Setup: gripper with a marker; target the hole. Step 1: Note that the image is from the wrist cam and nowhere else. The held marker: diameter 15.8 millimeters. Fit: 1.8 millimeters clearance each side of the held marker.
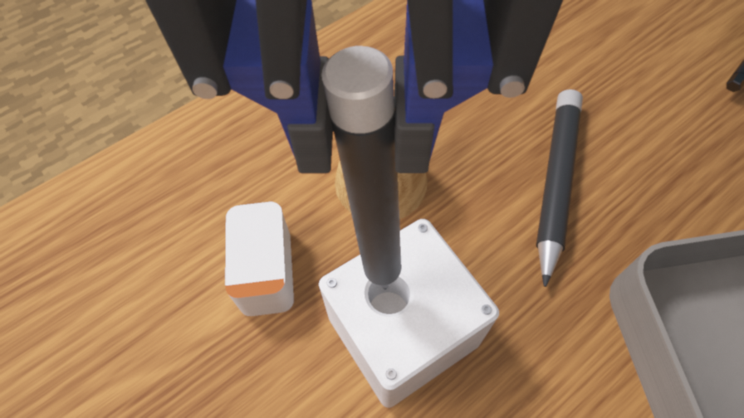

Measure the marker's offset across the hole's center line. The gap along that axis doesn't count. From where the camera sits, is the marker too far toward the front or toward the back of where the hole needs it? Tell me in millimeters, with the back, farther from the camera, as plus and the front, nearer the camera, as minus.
+1.2 mm

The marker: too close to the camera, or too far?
Too far

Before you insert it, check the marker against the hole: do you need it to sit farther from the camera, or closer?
Closer

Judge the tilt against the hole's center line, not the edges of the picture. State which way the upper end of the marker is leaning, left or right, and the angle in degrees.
Left, 3 degrees

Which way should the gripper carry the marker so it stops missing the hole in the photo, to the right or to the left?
It should carry it to the right.

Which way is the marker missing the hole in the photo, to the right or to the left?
It's missing it to the left.

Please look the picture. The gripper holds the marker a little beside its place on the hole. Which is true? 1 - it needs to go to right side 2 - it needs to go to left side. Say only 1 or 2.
1
